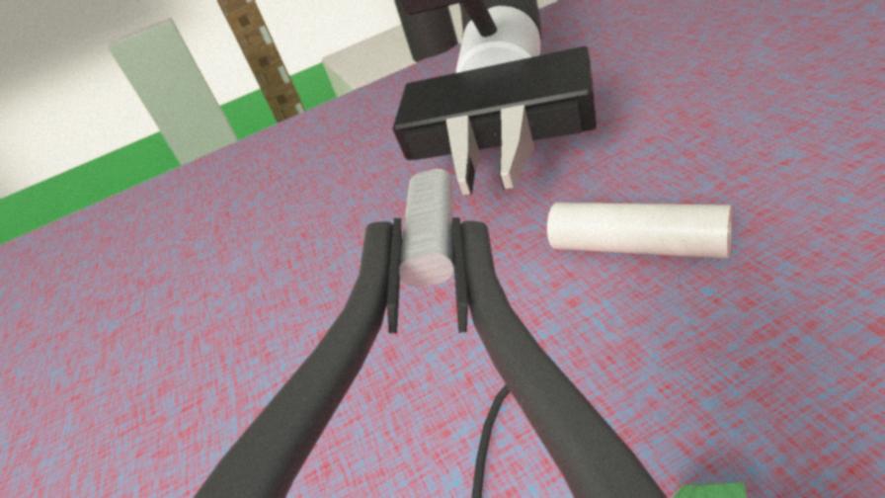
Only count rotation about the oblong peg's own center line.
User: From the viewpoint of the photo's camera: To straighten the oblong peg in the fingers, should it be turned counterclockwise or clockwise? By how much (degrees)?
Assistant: Clockwise, 17°
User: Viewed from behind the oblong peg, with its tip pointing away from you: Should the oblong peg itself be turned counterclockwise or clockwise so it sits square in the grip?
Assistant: Clockwise
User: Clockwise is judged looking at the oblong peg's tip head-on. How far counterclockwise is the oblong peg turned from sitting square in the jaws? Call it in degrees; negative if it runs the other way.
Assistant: -17
